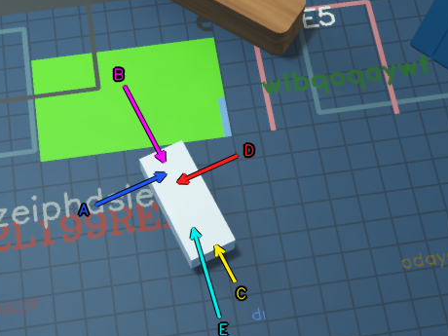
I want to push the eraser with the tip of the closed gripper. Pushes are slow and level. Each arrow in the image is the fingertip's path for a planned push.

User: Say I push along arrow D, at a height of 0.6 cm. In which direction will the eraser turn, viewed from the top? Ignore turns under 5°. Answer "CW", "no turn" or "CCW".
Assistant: CCW

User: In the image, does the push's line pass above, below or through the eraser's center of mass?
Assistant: Above it

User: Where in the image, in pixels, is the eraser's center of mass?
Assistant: (186, 203)

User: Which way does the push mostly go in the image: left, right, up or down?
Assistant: left
